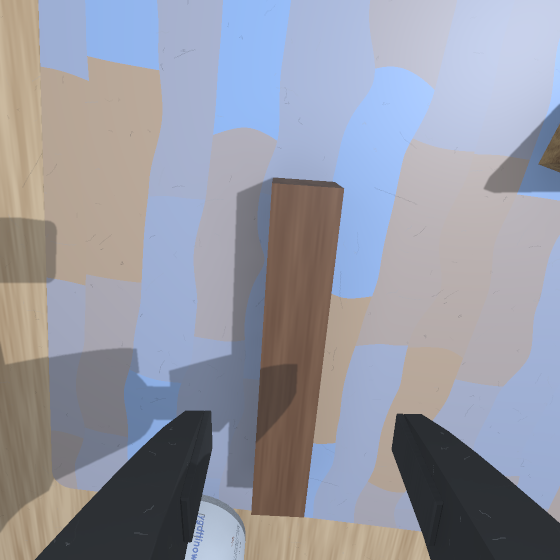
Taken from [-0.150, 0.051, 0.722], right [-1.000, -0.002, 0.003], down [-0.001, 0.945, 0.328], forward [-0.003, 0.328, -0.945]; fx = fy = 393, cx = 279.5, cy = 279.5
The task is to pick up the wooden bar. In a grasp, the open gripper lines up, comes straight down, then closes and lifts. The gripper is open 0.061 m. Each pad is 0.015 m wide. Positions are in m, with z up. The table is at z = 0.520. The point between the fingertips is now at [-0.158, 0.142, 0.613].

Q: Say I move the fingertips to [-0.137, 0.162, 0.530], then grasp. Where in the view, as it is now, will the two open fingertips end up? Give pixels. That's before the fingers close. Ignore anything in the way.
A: [199, 355] and [310, 357]

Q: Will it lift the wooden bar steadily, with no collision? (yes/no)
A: no
